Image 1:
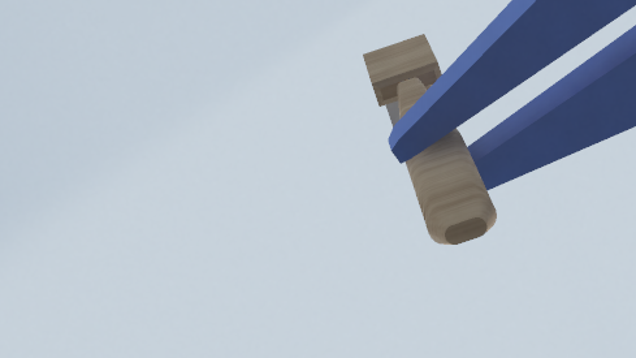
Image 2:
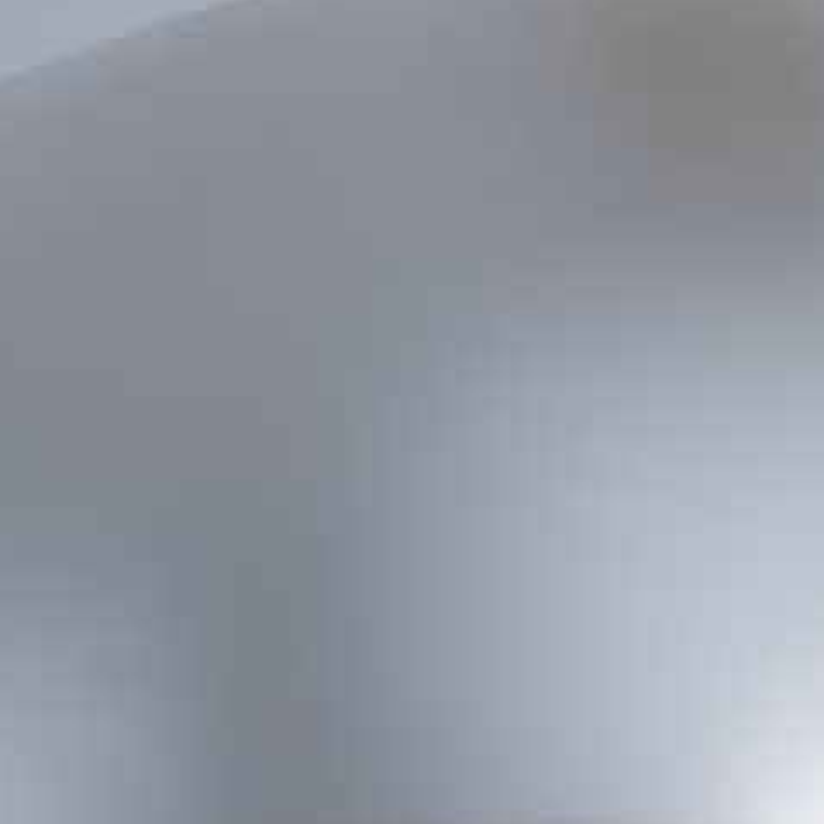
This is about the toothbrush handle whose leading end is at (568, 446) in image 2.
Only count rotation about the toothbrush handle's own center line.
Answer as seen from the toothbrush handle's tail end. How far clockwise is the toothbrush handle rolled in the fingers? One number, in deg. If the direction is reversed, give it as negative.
-17
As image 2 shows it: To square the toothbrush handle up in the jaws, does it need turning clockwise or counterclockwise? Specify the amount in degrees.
17 degrees clockwise
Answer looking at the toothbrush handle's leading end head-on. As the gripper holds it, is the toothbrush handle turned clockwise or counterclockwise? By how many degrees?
17 degrees clockwise
